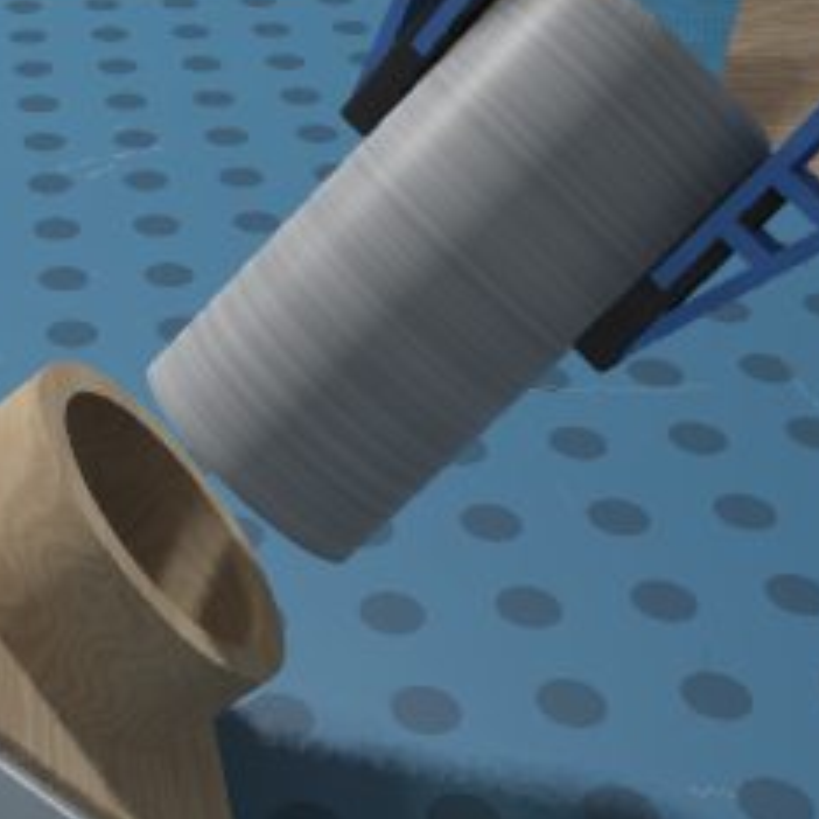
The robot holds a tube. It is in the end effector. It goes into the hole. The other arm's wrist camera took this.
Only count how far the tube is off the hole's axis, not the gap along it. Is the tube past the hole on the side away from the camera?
Yes
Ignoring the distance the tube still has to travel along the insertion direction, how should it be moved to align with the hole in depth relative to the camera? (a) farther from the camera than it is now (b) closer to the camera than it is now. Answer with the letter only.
b
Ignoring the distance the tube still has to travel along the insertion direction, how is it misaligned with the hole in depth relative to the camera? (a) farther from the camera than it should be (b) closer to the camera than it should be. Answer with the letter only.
a
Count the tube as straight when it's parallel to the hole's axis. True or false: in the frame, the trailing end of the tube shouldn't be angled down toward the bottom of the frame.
False
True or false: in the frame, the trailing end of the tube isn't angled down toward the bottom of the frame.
True
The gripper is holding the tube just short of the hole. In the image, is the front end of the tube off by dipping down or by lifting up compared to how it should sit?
down
